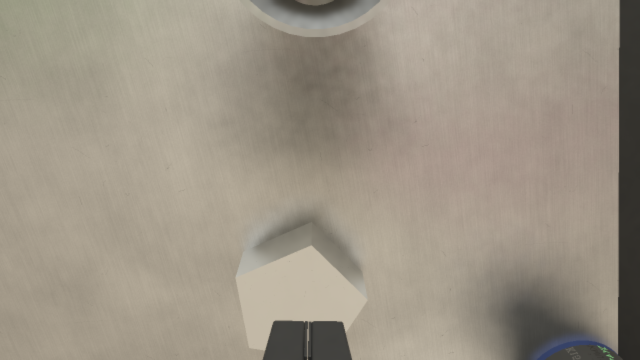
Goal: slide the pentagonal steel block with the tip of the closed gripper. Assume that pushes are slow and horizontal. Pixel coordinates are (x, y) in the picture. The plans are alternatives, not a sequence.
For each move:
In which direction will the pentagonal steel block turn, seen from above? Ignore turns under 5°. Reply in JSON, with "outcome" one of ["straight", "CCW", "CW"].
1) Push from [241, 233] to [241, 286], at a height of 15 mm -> {"outcome": "CCW"}
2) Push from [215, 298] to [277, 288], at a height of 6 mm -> {"outcome": "straight"}
